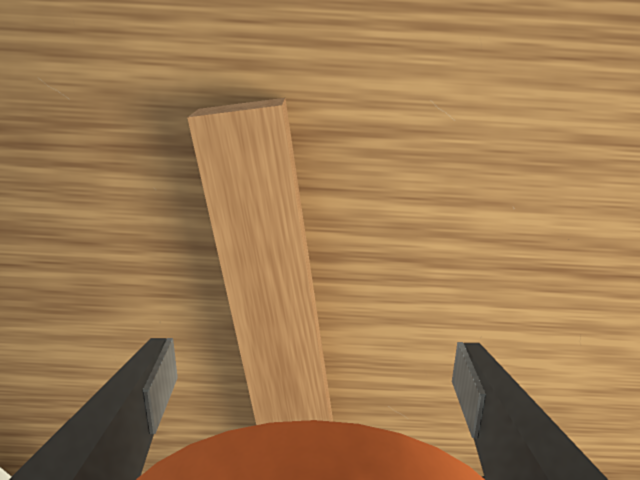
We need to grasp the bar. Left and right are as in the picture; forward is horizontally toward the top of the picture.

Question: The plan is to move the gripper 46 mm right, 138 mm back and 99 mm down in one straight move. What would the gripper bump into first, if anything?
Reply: Nothing

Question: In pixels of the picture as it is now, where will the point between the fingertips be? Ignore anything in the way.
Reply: (402, 457)

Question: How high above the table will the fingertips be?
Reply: 40 mm
